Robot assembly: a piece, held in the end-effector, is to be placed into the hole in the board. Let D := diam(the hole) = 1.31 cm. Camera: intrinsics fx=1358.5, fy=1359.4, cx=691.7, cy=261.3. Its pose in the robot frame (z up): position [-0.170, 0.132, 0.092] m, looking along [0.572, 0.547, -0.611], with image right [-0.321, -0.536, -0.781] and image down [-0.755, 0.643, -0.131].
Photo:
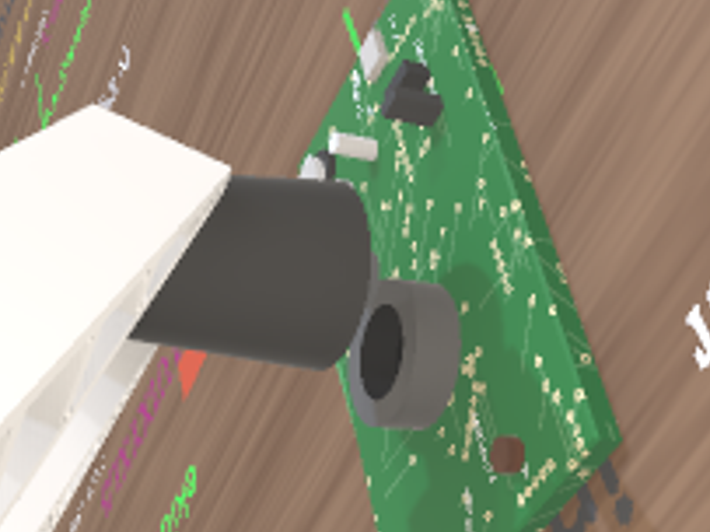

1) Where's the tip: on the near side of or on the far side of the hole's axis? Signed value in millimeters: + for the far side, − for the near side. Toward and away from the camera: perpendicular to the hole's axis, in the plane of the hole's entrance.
-4.1
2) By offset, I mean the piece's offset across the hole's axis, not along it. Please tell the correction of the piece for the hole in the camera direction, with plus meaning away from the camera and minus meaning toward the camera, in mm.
+4.1 mm
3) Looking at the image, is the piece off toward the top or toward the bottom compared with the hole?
It's off toward the top of the image.
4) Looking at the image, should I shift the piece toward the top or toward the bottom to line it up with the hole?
Shift it toward the bottom of the image.
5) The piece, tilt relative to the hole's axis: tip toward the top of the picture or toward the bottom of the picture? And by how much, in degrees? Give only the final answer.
1° up
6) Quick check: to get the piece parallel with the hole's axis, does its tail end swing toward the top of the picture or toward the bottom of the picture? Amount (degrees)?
1° up
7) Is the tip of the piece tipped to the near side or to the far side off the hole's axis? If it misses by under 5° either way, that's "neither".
neither
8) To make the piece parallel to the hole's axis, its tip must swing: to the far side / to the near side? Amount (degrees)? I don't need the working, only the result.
2° to the near side
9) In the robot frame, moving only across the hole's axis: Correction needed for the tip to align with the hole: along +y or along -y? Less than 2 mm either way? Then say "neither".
+y
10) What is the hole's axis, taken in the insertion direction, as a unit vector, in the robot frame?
[0.00, 0.00, -1.00]
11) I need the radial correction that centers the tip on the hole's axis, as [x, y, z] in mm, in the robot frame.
[-4.3, 9.3, 0.0]
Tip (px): (365, 279)
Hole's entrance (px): (380, 351)
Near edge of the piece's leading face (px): (379, 280)
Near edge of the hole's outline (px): (402, 355)
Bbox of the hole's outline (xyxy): [359, 304, 403, 400]
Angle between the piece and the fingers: 59°
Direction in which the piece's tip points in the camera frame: [0.76, 0.11, 0.64]
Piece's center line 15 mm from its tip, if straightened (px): (254, 264)
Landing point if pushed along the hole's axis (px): (403, 284)
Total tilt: 2°
